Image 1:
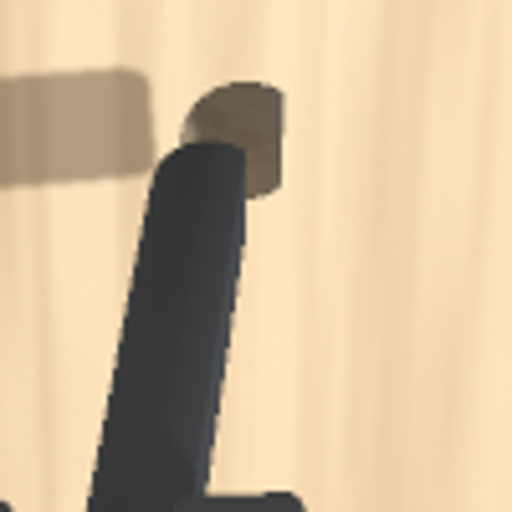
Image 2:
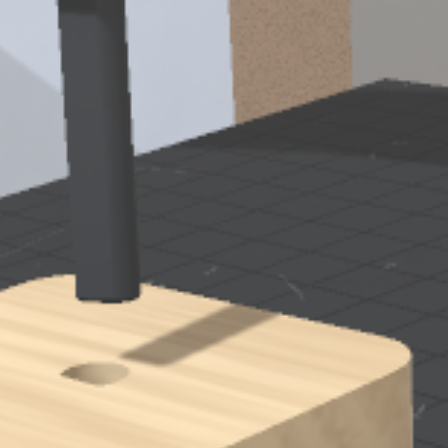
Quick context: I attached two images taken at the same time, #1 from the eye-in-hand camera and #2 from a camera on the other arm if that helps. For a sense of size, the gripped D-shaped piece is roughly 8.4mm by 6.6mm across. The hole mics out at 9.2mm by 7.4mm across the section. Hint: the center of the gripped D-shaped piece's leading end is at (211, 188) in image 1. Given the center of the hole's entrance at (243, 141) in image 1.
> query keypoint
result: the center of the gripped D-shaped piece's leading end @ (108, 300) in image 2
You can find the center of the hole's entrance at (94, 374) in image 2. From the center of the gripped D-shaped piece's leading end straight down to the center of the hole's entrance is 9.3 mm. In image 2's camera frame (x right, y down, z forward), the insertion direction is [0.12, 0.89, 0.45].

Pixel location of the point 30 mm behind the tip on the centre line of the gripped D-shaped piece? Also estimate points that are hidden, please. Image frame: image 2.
(93, 57)
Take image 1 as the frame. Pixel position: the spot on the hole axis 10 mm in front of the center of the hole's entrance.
(251, 204)
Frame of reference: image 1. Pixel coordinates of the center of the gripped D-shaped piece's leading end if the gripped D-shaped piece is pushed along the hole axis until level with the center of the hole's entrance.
(205, 130)
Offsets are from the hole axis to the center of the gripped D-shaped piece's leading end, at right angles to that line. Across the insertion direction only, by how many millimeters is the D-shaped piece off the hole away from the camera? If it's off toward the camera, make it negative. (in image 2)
+1 mm
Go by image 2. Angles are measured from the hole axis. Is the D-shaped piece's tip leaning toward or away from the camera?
It's leaning toward the camera.
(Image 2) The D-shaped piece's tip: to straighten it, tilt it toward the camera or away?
Away, by 11°.
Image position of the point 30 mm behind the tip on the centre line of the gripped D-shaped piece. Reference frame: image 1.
(165, 463)
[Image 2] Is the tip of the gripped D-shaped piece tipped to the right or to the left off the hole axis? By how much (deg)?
Left, 1°
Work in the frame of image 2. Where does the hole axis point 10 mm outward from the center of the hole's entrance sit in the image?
(87, 300)
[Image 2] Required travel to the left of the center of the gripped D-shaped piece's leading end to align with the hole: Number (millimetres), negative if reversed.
3
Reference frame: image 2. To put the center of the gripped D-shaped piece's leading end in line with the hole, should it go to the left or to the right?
Left
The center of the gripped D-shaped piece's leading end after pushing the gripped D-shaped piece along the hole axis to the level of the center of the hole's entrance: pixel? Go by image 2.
(114, 369)
